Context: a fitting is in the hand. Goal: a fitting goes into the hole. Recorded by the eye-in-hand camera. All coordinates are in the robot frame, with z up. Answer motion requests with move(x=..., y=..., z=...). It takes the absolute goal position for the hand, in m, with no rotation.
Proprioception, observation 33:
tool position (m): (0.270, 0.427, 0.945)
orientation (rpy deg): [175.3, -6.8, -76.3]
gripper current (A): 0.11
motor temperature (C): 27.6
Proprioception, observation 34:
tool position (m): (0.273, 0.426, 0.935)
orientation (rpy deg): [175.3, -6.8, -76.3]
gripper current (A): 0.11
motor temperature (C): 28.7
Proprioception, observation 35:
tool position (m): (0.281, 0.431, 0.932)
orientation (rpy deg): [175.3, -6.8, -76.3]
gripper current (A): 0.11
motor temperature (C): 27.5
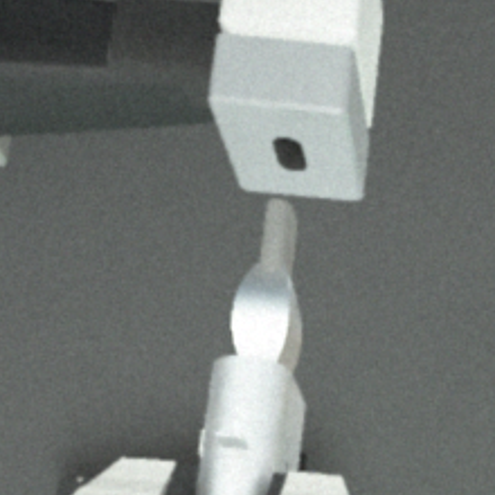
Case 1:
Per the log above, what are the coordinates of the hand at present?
(0.281, 0.431, 0.932)
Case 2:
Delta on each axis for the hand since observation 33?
(0.011, 0.004, -0.013)
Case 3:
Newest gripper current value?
0.11 A
